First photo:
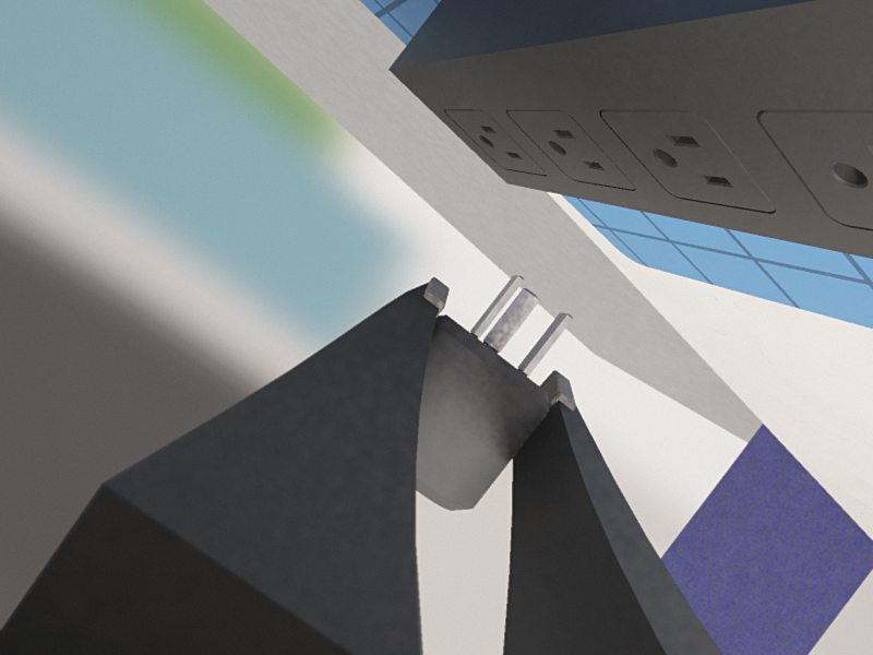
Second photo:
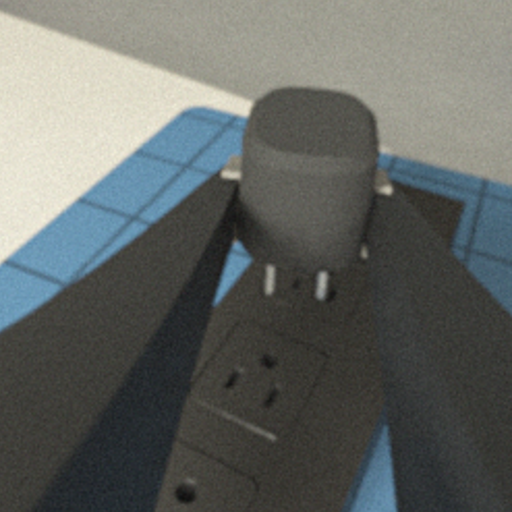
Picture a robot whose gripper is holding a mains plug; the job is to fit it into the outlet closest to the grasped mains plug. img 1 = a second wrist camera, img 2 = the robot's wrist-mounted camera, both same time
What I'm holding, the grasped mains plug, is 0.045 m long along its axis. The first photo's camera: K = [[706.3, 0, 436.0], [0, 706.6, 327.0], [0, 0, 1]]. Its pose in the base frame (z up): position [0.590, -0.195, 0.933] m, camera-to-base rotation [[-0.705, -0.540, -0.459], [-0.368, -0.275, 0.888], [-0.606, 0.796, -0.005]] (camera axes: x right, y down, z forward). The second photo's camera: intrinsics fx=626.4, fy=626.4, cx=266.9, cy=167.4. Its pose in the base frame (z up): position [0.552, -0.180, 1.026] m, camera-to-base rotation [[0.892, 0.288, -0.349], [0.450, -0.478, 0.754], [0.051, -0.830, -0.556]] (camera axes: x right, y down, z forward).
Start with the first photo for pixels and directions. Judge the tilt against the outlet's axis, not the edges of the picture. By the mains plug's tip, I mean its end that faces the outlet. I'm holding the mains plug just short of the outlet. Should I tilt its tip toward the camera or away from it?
Away from the camera.
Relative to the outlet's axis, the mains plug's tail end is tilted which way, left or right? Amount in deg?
left, 1°
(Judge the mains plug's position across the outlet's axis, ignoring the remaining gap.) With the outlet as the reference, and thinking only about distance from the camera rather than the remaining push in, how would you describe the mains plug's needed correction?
Further from the camera
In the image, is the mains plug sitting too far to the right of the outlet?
No
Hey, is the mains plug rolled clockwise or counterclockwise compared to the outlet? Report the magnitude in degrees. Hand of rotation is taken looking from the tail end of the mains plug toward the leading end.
counterclockwise, 21°
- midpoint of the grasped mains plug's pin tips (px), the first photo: (538, 294)
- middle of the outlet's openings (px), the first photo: (683, 160)
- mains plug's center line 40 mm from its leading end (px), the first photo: (422, 443)
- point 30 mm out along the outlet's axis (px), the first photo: (598, 271)
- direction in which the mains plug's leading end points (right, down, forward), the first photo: [0.61, -0.79, -0.03]
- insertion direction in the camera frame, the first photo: [0.61, -0.80, 0.01]
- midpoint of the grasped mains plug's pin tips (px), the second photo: (296, 274)
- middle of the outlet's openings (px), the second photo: (260, 374)
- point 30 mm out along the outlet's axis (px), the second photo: (265, 302)
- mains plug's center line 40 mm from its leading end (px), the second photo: (310, 139)
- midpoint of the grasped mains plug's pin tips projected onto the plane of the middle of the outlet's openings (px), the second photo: (285, 379)
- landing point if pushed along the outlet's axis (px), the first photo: (657, 137)
